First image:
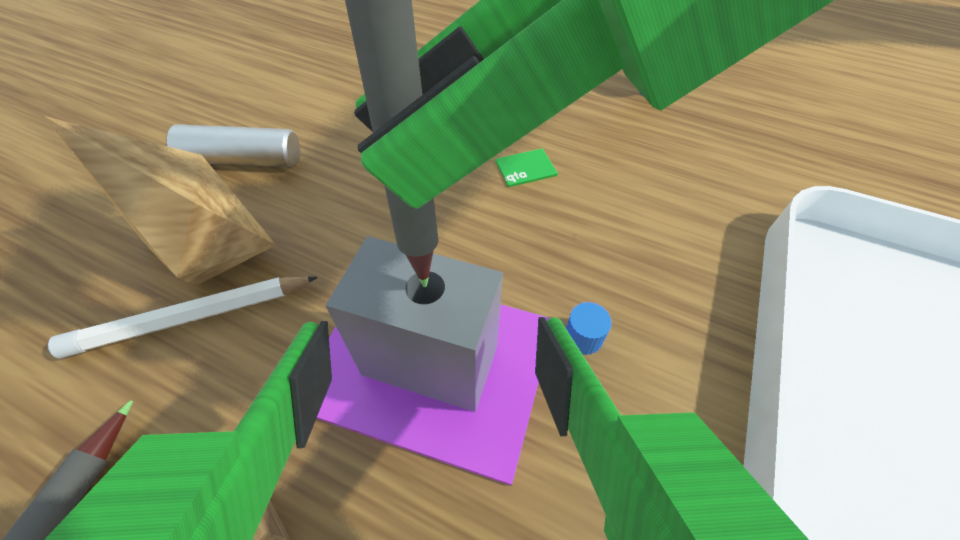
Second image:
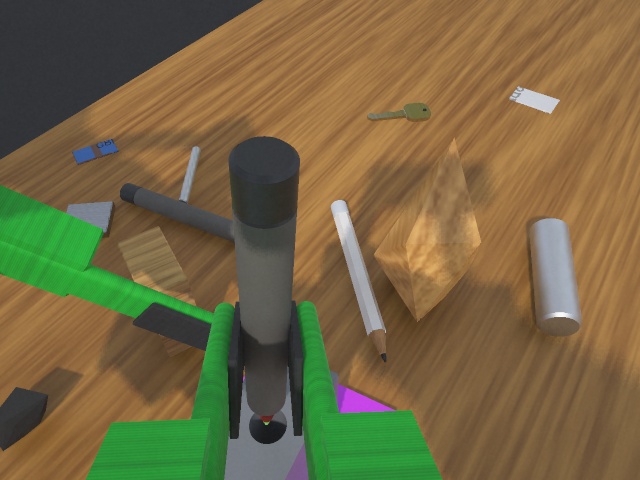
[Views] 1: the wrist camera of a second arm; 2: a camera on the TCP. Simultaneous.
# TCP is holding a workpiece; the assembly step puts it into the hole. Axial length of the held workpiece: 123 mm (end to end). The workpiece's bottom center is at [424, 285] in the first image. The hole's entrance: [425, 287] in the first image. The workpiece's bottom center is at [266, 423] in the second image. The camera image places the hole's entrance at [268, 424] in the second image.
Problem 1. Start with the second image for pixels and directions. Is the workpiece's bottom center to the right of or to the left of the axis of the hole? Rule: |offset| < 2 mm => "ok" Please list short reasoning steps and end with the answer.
Bottom at [266, 423], hole at [268, 424]
Gap along the axis ≈ 1.6 mm
Pushed straight in, it lands at [267, 424]
Its miss has a component of 1.0 px left
Scale that way ≈ 2.84 px/mm
Offset = 1.0 / 2.84 = 0.4 mm
=> ok
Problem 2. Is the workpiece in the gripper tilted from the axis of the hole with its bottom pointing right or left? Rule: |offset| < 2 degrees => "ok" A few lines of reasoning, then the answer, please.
Bottom at [266, 423]
50 mm back along its center line: [266, 355]
If it were straight, that would be at [251, 355]
The difference has a component of 14.0 px right
At about 3.6 px/mm, that's 14.0 / 3.6 = 3.9 mm
Its back end leans asin(3.9 / 50) = 4° that way, so its bottom points left
=> left
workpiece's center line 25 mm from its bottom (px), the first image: [416, 234]
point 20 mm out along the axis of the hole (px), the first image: [419, 252]
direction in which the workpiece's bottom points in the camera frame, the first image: [0.00, 0.65, 0.76]
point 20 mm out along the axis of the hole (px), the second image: [263, 401]
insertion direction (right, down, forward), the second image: [0.00, 0.65, 0.76]
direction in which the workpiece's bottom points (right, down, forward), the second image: [-0.08, 0.65, 0.76]
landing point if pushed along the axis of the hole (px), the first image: [425, 288]
